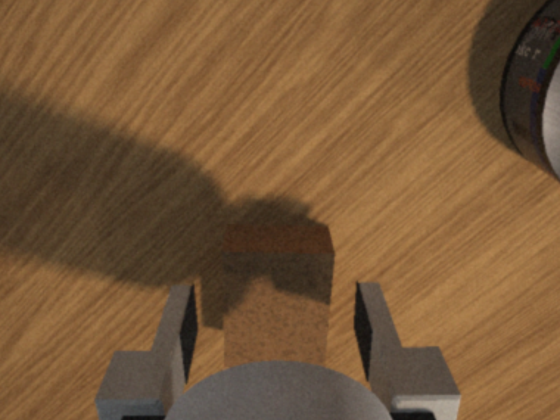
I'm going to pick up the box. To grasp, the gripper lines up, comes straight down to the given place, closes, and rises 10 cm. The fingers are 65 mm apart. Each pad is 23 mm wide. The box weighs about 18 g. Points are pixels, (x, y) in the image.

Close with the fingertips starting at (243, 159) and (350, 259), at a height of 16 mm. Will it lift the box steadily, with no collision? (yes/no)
no
